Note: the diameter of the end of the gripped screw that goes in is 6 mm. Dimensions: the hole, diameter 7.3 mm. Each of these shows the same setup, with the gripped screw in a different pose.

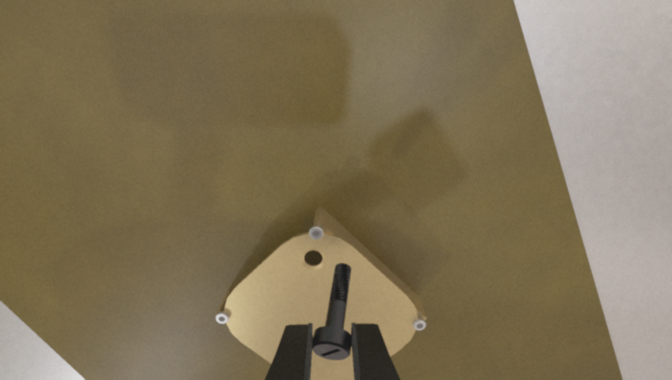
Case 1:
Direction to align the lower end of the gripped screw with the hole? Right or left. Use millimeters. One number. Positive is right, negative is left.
-11
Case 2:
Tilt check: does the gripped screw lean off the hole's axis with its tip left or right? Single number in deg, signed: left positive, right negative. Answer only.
-9
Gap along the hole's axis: 12 mm

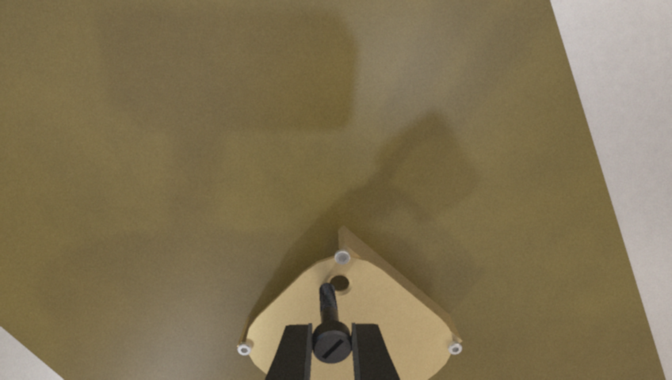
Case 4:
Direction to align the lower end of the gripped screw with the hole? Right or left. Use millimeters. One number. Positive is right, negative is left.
5
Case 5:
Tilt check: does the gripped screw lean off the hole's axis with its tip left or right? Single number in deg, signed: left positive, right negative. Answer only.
4
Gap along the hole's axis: 0 mm

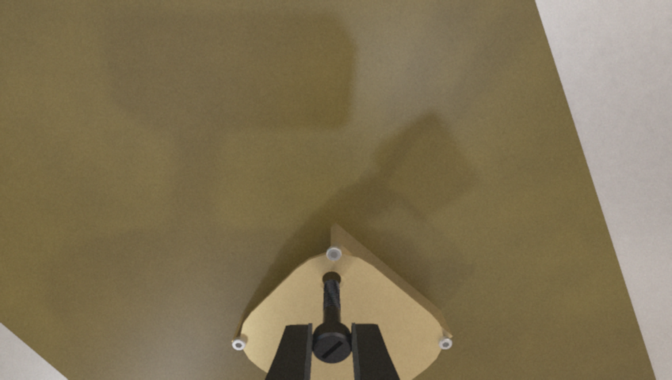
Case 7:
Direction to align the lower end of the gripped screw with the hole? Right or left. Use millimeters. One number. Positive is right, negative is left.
0
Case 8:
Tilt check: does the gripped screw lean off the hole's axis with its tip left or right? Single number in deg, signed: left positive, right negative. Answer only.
0
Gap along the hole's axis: 3 mm

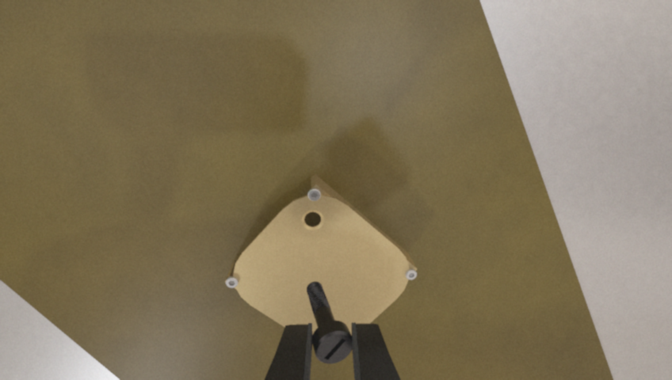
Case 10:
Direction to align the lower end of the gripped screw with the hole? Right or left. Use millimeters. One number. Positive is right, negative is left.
1
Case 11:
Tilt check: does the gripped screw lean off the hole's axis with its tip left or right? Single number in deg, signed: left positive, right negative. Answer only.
10
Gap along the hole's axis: 29 mm

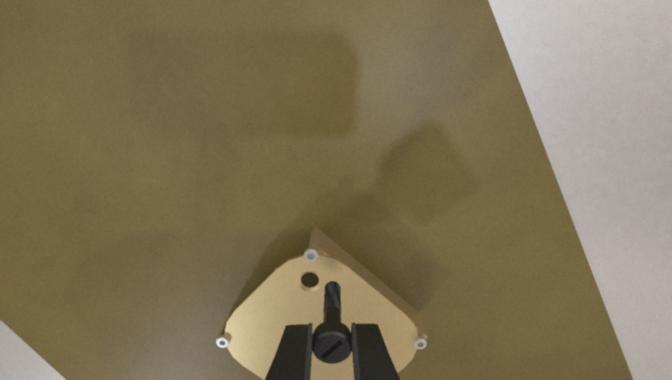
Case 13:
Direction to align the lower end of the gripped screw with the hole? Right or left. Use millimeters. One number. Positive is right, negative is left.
-9
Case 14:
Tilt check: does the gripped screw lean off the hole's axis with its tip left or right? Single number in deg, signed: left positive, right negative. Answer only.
0
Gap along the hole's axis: 9 mm

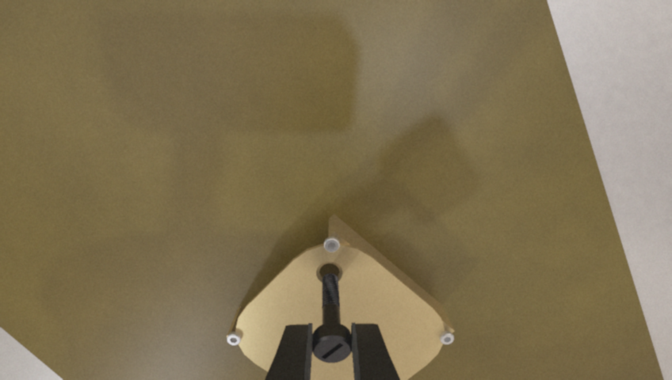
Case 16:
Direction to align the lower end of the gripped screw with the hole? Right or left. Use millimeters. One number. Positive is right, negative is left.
0
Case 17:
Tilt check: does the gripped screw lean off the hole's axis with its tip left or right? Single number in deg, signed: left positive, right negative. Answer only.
1
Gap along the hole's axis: 0 mm
